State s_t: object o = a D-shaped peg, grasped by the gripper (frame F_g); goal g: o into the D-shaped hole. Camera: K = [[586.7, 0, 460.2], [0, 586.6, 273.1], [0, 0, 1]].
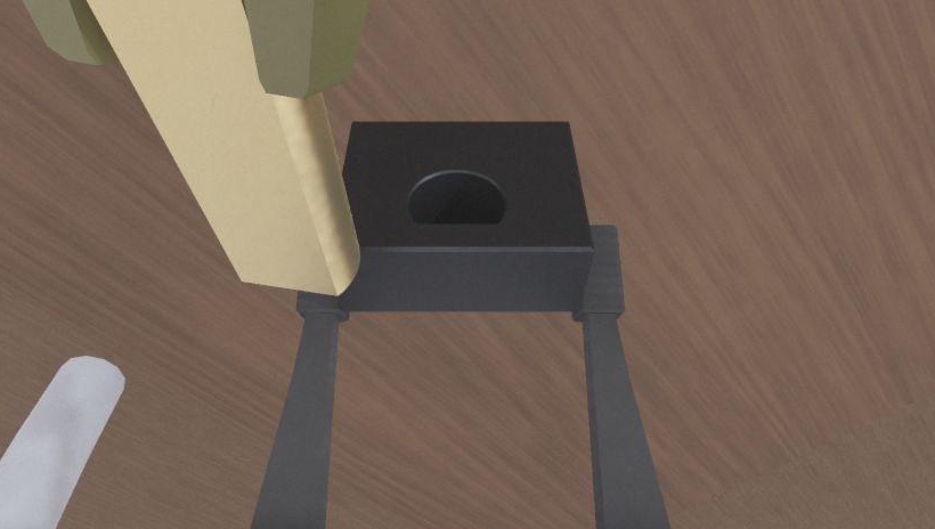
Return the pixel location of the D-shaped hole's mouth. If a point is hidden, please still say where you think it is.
(456, 202)
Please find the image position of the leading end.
(302, 265)
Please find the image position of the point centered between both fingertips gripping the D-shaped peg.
(201, 72)
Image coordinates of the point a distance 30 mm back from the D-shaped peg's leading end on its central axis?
(227, 70)
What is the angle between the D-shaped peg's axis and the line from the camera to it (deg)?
39°
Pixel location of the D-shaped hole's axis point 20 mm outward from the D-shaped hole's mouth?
(455, 96)
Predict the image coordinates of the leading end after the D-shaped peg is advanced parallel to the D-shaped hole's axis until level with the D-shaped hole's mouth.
(313, 300)
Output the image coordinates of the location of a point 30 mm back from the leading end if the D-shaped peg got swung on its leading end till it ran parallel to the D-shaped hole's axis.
(235, 55)
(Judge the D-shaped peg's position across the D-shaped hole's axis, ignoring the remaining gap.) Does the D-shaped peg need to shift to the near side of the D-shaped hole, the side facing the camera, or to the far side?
far
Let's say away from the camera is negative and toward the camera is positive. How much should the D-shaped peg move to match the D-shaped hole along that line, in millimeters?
-16.3 mm
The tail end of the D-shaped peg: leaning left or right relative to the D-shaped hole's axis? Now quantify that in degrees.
left, 1°
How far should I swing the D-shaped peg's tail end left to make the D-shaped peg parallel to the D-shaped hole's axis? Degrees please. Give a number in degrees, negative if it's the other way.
-1
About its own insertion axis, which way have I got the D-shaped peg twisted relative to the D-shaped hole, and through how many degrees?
Clockwise, through 10 degrees.
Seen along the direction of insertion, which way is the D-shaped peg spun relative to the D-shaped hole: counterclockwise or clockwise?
It's spun clockwise.
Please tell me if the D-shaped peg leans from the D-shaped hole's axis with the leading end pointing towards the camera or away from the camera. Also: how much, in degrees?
away, 5°
